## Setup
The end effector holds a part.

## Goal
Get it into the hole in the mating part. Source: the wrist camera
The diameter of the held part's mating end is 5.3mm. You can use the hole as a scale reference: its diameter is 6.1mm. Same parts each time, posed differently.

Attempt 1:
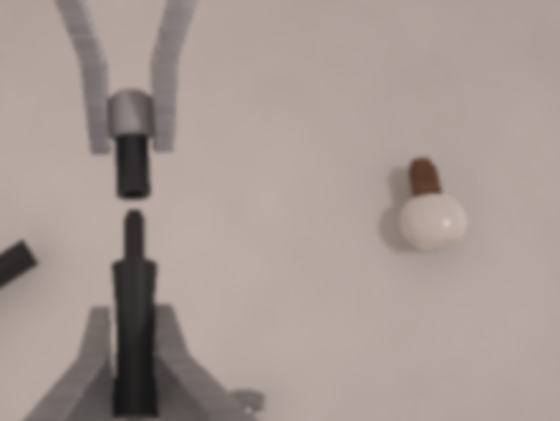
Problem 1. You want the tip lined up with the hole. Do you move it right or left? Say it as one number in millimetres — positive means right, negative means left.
0.0

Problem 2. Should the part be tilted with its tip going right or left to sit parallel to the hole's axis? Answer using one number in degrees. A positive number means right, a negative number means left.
-2

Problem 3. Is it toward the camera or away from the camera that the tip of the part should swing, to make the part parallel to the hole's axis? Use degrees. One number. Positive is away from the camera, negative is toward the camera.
-6

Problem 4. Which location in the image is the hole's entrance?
x=133, y=194

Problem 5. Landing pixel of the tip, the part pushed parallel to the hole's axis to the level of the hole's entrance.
x=133, y=190

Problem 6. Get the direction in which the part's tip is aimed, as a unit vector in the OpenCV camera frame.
[0.00, -0.94, 0.33]

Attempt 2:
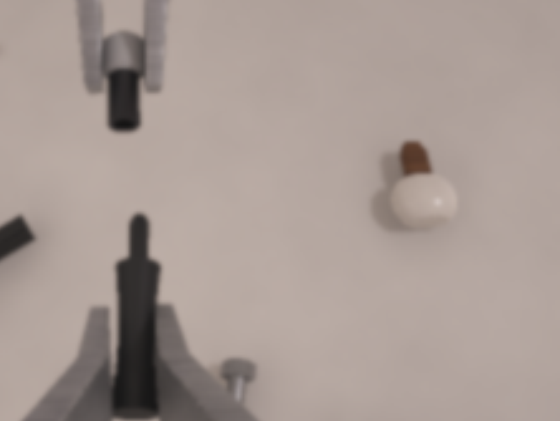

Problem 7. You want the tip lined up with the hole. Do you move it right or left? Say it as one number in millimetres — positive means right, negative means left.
-3.8

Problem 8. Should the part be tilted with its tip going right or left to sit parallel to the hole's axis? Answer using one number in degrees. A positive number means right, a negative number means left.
-2

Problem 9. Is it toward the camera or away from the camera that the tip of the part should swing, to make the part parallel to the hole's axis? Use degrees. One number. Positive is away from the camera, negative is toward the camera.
-8

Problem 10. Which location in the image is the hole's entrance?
x=124, y=124

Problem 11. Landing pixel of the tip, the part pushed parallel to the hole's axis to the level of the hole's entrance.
x=138, y=127

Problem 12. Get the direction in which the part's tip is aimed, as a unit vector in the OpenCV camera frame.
[0.02, -0.90, 0.44]

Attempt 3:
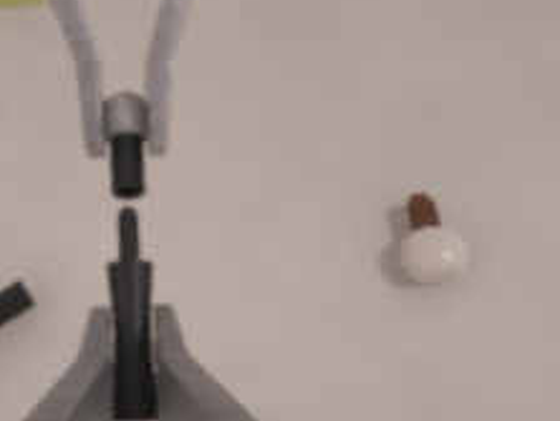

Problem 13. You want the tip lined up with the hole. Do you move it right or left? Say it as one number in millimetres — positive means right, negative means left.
0.4

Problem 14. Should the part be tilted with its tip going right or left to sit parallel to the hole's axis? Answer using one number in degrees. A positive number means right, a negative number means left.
0

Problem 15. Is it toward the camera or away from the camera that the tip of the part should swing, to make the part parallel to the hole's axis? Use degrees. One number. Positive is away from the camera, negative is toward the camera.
7

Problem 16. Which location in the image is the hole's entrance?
x=128, y=191

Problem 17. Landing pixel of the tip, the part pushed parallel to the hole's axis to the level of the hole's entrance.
x=126, y=185

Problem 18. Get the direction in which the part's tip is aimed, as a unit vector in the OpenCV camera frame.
[-0.04, -0.96, 0.26]

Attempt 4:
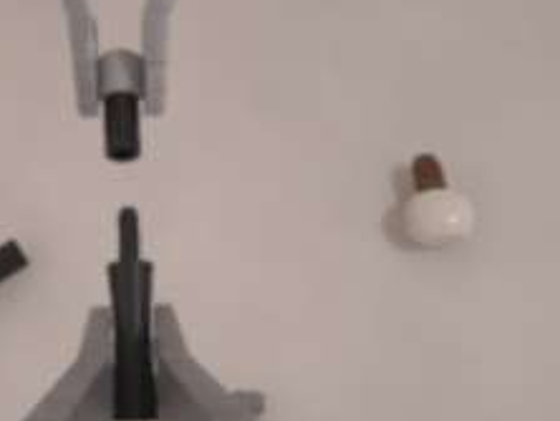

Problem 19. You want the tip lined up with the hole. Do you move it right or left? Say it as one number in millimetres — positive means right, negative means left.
-0.9

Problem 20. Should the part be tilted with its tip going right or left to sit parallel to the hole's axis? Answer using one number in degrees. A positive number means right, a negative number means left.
0

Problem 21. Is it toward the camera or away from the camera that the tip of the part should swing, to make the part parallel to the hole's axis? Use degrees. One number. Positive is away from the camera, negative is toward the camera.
4

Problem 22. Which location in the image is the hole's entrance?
x=122, y=153

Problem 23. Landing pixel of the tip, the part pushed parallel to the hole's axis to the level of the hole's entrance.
x=126, y=167

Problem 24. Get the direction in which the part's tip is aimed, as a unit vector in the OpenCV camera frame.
[-0.04, -0.97, 0.24]

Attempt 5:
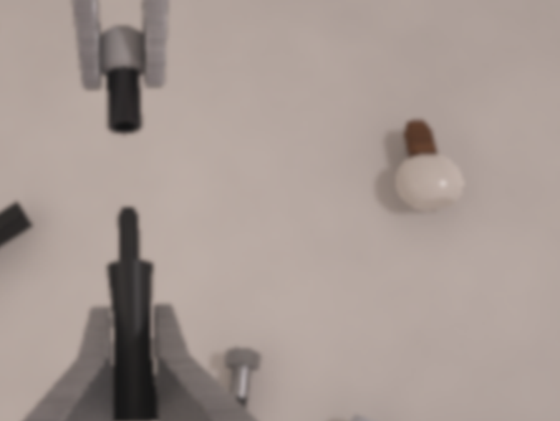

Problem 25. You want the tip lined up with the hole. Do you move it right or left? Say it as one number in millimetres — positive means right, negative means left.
0.0

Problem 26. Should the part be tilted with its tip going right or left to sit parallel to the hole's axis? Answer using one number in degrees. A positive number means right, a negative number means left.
0

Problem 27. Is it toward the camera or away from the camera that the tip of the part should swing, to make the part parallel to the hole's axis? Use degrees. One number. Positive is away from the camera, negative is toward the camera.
0

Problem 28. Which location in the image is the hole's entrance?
x=124, y=126

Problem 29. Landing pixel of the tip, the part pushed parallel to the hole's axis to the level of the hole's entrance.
x=124, y=127

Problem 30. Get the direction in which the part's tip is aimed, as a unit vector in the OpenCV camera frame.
[-0.04, -0.97, 0.24]

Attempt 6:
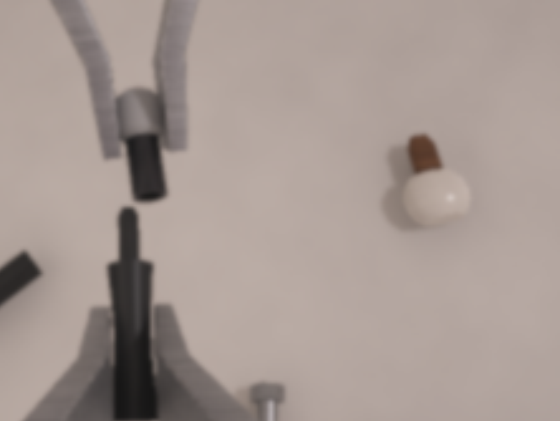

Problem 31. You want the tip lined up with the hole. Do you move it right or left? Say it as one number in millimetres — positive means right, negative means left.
6.0

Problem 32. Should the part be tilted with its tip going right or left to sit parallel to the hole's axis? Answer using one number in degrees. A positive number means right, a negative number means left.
-5

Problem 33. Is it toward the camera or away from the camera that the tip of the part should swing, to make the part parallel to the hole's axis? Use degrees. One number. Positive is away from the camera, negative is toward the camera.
-1

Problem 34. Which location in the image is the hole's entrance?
x=150, y=196

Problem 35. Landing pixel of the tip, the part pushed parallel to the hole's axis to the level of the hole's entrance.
x=126, y=197

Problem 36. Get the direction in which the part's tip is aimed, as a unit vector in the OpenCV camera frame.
[-0.04, -0.97, 0.24]

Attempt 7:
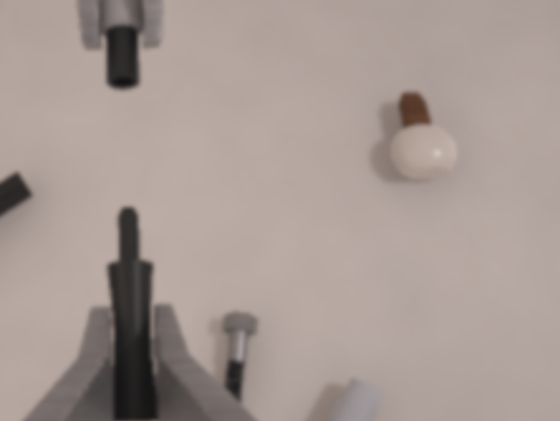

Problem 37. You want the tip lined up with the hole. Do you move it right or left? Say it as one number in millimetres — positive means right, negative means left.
0.0

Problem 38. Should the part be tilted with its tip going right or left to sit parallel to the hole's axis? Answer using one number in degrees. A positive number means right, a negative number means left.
0

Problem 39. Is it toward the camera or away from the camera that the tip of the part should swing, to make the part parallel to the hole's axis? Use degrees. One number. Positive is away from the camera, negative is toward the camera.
0

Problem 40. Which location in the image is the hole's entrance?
x=123, y=81

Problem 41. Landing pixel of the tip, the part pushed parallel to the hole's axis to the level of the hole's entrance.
x=123, y=81

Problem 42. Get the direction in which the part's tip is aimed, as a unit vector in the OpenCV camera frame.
[-0.04, -0.97, 0.24]
